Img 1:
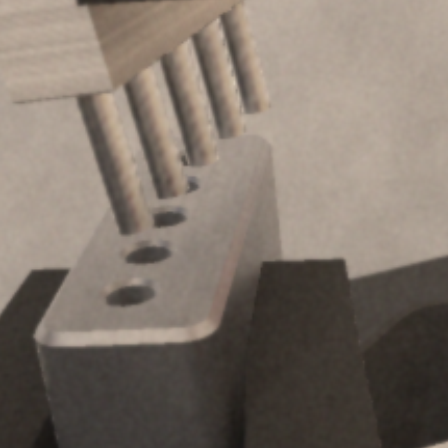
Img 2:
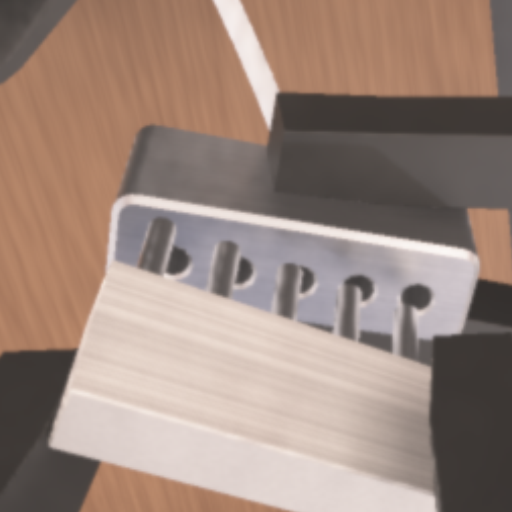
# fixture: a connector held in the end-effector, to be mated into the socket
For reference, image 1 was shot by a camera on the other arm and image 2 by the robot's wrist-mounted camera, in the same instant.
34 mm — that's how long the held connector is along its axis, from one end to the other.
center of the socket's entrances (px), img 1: [164, 216]
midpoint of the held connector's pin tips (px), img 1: [204, 161]
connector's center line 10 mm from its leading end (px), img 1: [176, 65]
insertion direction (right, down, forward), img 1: [0.01, 0.89, 0.45]
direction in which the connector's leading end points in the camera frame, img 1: [0.16, 0.90, 0.41]
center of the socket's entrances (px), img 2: [297, 281]
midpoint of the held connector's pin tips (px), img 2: [289, 272]
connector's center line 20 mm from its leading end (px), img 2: [274, 384]
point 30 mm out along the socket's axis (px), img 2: [293, 423]
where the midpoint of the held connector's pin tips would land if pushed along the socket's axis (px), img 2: [290, 251]
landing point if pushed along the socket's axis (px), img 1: [210, 208]

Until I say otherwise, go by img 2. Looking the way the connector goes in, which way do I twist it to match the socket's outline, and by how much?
Counterclockwise, 12.4°

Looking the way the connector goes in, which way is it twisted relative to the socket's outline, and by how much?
Clockwise, 12.4°

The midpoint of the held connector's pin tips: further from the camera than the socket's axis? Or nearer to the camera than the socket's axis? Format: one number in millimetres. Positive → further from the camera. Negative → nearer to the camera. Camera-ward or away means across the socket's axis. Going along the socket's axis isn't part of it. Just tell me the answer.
-4.5

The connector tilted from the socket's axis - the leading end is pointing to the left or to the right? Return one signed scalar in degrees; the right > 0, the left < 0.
3.5

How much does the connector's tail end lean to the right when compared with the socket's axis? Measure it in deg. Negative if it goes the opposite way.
-3.5

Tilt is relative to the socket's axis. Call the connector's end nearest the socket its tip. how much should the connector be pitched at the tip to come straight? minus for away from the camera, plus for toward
-8.4°

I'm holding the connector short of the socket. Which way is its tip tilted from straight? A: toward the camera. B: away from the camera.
A

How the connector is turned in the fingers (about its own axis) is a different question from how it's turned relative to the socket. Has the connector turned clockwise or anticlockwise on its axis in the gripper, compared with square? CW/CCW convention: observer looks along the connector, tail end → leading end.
clockwise
